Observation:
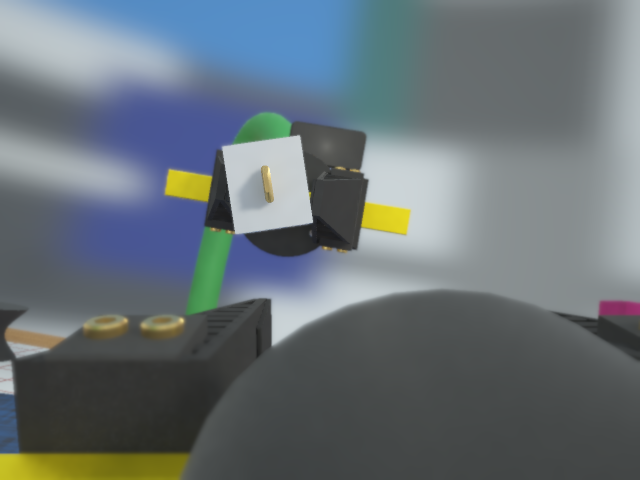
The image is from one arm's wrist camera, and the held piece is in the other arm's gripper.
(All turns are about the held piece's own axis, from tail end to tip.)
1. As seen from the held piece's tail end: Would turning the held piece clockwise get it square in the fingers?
no

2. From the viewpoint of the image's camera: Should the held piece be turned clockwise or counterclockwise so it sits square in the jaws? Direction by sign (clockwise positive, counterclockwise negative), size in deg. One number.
+18
